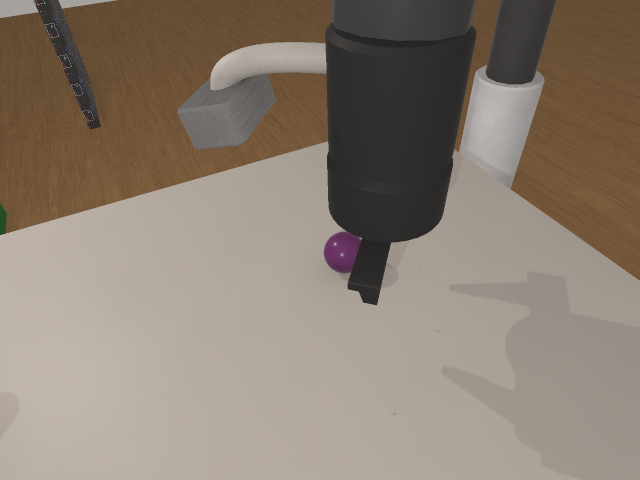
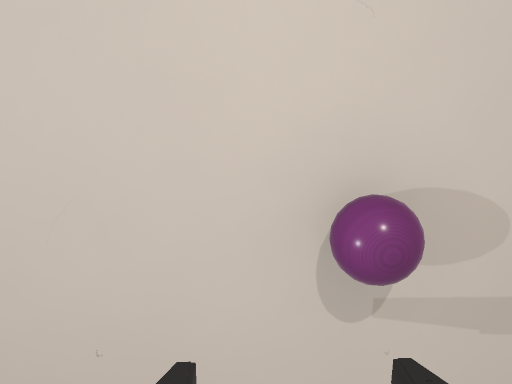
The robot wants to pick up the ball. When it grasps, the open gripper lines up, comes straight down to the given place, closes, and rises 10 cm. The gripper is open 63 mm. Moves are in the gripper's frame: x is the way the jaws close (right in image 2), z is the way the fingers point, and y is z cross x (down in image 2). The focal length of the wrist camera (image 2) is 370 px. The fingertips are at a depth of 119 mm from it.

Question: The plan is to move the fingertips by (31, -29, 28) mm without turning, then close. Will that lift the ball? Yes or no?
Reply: Yes

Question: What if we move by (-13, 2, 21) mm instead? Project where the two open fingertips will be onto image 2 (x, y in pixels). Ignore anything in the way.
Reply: (168, 341) and (335, 338)

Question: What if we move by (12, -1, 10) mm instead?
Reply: (234, 349) and (413, 346)

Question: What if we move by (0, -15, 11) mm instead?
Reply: (199, 314) and (382, 311)
